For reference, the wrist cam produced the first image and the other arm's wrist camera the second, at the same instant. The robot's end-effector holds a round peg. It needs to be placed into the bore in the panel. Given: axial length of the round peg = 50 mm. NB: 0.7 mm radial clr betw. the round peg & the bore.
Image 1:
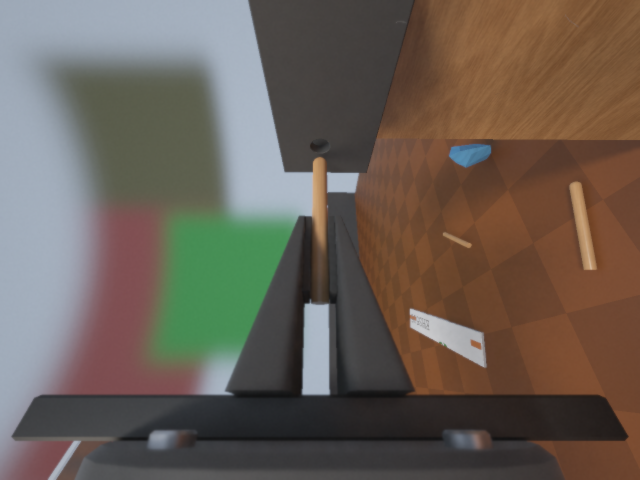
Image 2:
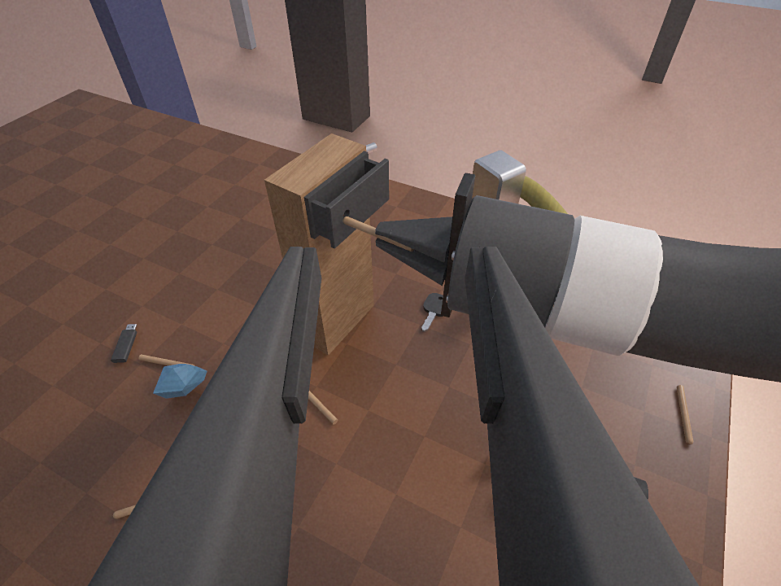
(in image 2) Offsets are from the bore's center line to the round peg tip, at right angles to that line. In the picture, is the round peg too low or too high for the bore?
It's too low in the picture.
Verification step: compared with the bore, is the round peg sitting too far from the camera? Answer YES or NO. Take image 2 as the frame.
NO
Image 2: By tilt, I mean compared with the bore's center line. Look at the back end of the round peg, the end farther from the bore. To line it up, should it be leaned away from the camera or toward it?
Toward it
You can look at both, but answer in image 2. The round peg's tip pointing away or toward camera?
toward
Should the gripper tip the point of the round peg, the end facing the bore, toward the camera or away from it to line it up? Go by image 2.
Away from it
